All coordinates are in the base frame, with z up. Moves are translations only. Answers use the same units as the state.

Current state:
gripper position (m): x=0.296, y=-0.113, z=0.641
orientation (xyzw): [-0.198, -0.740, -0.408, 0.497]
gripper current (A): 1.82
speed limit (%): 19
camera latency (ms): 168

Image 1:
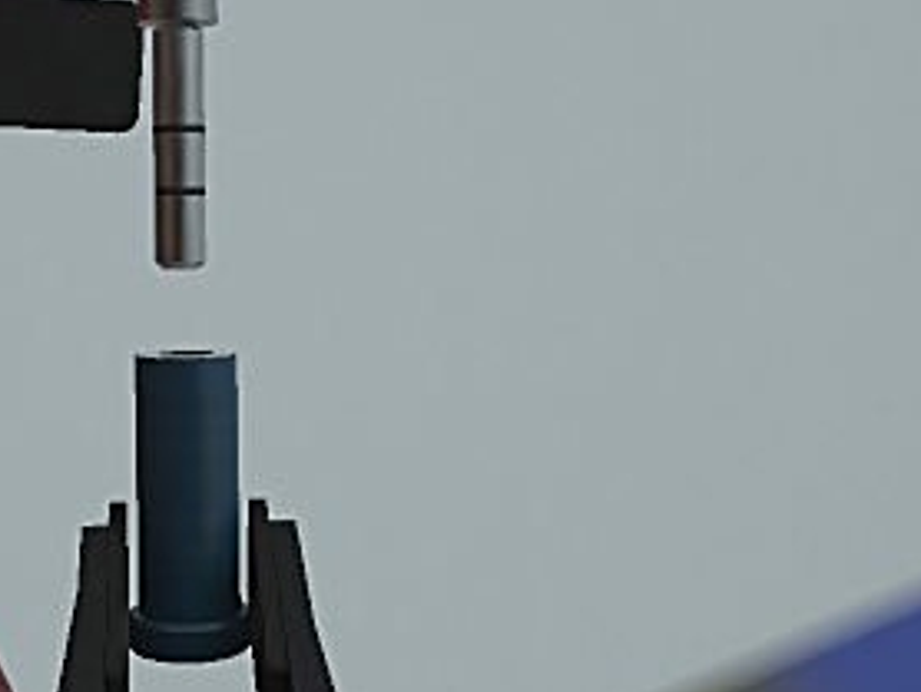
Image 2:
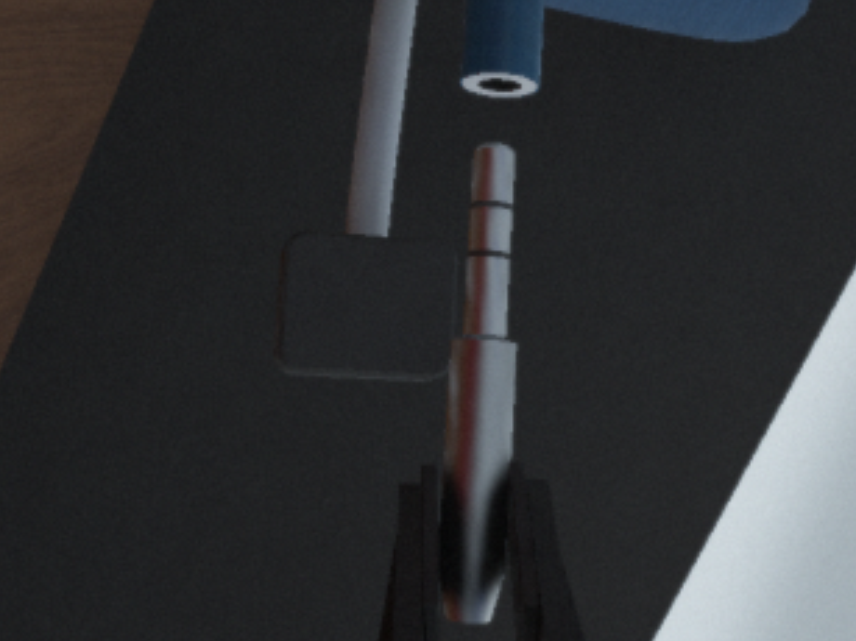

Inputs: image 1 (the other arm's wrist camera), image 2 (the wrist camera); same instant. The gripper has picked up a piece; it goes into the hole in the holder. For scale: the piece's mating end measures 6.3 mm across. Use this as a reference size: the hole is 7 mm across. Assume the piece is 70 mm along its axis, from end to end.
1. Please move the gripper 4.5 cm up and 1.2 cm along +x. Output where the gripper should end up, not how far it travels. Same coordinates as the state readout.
x=0.308, y=-0.113, z=0.686
